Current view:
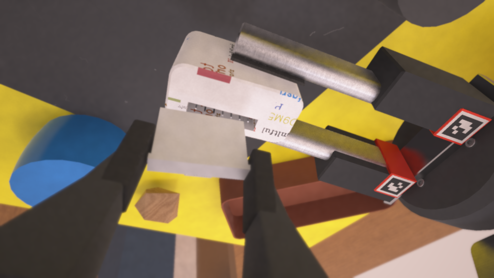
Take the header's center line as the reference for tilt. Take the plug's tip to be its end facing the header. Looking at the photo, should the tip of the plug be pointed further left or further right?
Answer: It should be pointed further right.
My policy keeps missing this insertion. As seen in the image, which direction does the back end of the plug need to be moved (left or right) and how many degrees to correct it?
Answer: Left, 6 degrees
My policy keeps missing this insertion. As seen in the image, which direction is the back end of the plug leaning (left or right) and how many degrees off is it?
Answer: Right, 6 degrees
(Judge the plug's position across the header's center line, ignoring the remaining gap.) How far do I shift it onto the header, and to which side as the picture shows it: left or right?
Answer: 8.2 mm to the right
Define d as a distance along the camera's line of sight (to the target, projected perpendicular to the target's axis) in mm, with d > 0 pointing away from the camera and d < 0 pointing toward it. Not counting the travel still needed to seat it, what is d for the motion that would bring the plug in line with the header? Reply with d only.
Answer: 7.5
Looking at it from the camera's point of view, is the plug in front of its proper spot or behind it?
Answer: front
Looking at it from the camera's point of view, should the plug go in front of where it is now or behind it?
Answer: behind
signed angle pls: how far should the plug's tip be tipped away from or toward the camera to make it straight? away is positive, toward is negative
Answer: +8°
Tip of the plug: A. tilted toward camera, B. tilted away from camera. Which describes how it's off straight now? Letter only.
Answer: A
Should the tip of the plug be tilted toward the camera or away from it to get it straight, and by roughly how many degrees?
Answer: Away from the camera, 8°
